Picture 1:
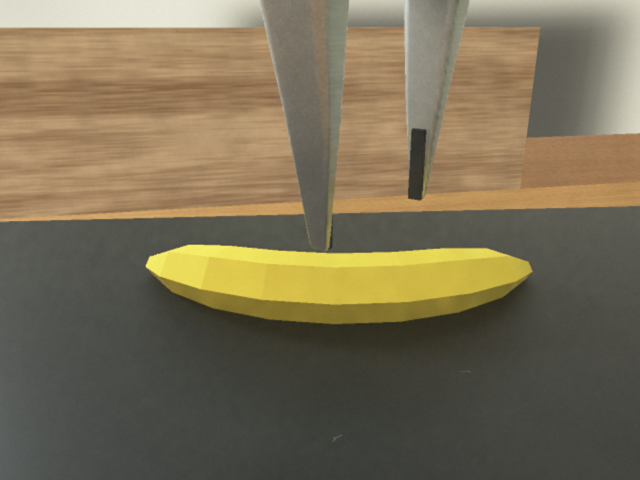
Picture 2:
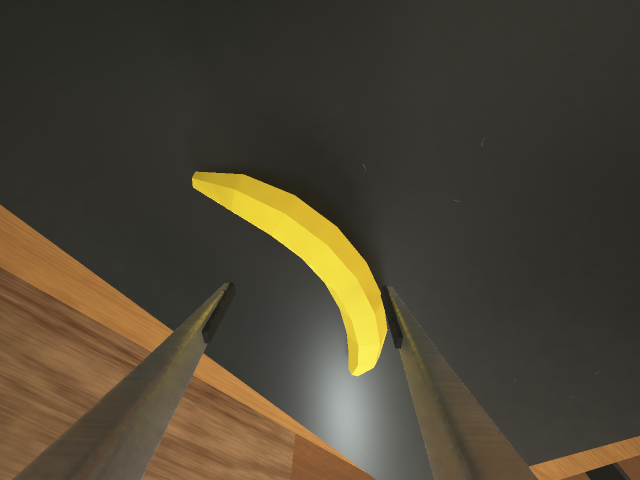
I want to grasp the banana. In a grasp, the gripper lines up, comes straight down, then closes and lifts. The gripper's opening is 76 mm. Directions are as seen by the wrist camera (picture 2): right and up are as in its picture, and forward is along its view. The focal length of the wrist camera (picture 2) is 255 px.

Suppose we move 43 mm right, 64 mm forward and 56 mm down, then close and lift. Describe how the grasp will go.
It's held firmly, and lifts cleanly.

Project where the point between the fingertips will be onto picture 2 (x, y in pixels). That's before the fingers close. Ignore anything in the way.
(367, 345)
